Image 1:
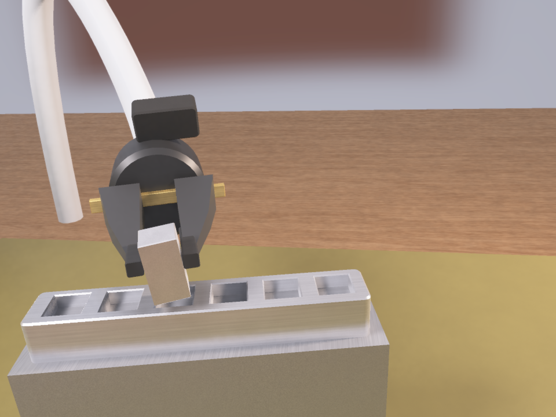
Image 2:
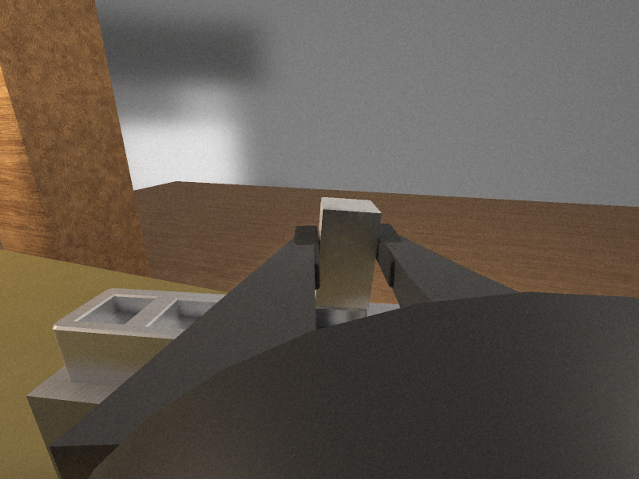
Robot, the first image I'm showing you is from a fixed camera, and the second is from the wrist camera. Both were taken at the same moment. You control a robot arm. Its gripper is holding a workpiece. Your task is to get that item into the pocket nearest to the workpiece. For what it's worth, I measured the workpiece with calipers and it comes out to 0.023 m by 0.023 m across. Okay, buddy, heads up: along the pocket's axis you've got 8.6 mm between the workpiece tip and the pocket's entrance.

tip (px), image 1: (172, 292)
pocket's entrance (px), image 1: (175, 295)
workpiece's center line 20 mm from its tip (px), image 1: (165, 266)
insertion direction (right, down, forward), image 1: [0.05, 0.92, 0.40]
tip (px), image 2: (339, 295)
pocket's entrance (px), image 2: (337, 322)
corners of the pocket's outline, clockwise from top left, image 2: (315, 306), (365, 309), (364, 341), (306, 336)
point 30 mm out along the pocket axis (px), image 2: (337, 260)
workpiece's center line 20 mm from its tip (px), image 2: (344, 255)
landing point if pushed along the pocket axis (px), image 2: (339, 312)
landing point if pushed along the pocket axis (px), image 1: (173, 303)

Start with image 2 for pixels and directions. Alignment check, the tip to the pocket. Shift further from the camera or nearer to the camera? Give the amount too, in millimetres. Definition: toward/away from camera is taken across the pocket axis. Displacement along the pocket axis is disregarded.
8.7 mm nearer

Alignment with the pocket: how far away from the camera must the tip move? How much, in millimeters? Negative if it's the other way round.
-8.7

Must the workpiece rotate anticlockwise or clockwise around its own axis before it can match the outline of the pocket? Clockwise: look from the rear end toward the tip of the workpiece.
clockwise

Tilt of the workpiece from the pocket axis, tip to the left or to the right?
left

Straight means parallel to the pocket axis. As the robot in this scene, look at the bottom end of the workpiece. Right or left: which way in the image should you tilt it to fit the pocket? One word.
right

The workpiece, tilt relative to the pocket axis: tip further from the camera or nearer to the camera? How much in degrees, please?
2 deg nearer

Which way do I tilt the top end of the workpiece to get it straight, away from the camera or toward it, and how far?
Toward the camera, 2 degrees

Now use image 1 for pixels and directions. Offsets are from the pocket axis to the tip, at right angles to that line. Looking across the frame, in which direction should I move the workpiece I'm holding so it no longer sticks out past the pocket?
To the right.

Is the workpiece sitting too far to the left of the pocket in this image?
Yes
